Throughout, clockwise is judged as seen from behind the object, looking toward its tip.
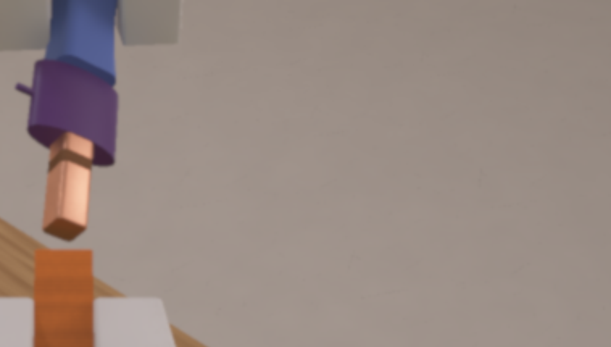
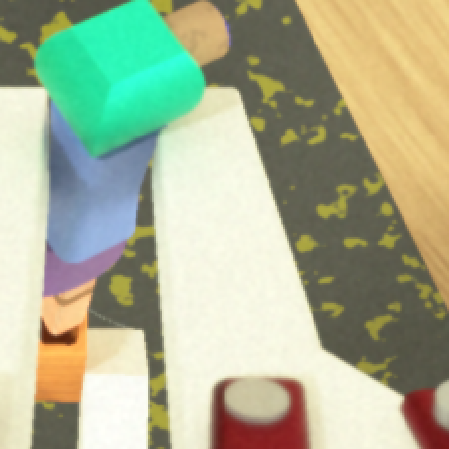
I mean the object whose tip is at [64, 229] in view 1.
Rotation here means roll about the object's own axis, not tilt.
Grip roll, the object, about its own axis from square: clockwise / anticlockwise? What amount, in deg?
32° anticlockwise
